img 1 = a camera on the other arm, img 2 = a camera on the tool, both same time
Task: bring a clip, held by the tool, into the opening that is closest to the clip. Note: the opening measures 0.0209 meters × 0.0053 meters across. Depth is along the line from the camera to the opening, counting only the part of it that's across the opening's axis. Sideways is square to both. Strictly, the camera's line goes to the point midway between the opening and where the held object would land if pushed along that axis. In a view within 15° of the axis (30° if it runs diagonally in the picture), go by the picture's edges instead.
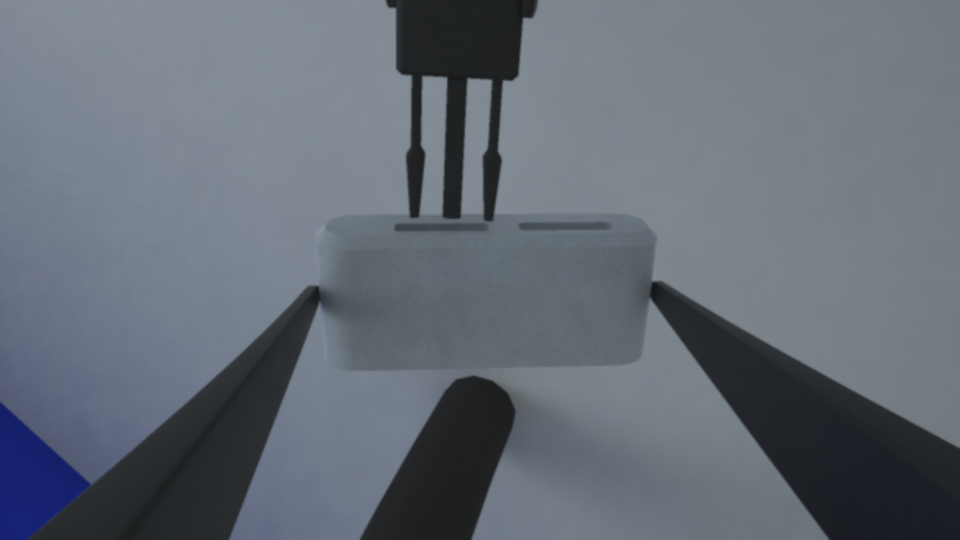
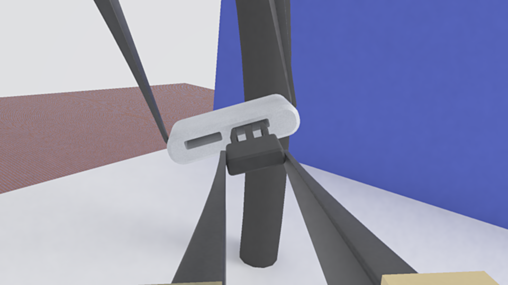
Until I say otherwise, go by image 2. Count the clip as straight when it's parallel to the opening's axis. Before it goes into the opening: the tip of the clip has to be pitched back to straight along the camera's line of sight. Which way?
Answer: Toward the lens

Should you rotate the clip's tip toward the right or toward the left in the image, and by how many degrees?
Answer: Toward the left, 2°

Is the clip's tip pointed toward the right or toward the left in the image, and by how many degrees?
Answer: Toward the right, 2°

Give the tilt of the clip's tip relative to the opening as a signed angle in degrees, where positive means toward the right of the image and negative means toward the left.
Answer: +2°

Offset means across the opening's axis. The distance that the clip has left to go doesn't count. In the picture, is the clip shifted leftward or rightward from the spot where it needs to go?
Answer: It's shifted leftward.

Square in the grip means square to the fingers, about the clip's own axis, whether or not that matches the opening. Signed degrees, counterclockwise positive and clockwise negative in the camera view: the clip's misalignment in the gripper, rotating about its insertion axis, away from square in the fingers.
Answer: 13°

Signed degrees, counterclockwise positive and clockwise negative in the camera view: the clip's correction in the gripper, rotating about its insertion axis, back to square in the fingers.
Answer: -13°

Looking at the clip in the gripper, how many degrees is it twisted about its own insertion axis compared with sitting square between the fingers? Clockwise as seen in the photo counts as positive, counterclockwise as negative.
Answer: -13°
